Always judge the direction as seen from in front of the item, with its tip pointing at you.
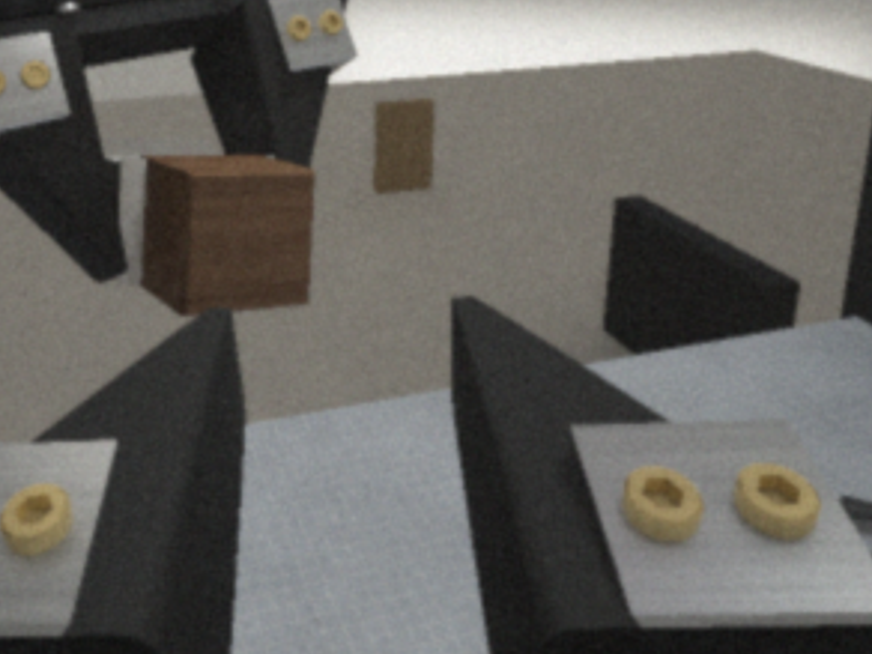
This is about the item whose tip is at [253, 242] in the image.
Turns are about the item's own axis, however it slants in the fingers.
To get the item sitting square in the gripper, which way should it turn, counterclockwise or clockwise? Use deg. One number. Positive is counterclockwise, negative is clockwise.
12.0
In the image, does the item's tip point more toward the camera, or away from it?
toward
